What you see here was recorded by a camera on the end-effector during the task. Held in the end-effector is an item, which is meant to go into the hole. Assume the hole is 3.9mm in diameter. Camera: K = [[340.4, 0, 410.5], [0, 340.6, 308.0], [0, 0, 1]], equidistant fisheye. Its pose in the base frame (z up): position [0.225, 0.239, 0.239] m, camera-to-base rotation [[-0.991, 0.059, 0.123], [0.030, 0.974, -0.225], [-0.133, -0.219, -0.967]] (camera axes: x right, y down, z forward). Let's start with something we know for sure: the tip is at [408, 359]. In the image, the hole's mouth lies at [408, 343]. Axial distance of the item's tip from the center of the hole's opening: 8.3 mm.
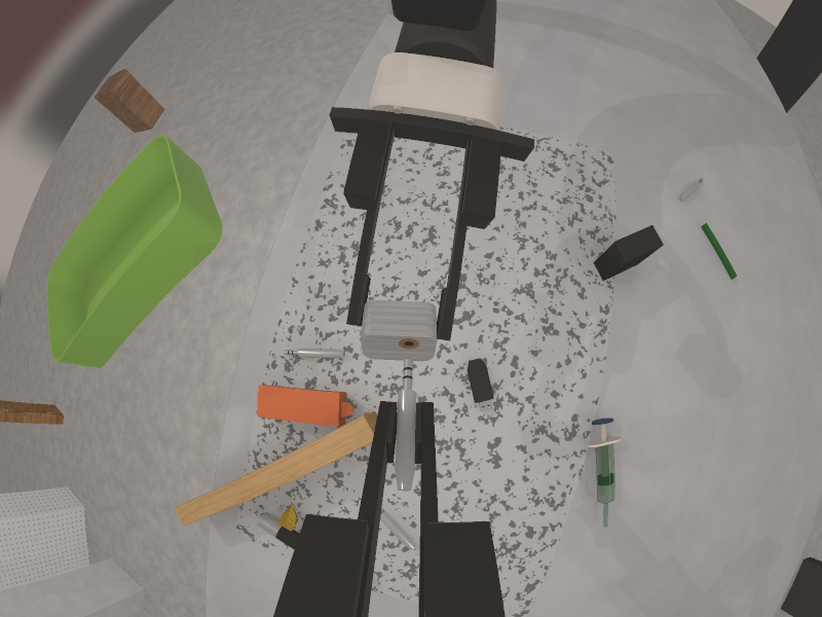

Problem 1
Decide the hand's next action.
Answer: Move the item 2 mm farther from the camera. Then guide it straight in.
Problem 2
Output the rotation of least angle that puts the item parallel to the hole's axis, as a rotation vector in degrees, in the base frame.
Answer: [0, 0, 0]
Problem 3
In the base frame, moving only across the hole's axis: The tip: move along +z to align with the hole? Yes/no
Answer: no
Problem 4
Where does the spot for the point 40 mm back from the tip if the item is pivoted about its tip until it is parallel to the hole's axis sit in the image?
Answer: [405, 462]
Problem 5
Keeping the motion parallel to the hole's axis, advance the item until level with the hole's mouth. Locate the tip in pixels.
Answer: [409, 340]
